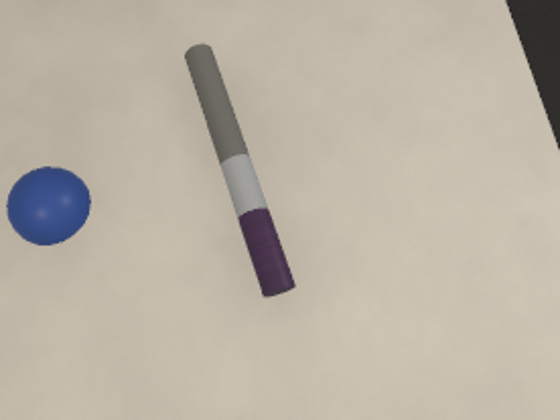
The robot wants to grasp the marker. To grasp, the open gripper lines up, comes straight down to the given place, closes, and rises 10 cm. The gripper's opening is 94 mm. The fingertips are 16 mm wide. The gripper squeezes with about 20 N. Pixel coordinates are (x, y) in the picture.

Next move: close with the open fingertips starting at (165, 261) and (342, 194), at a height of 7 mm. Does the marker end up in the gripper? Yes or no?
Yes
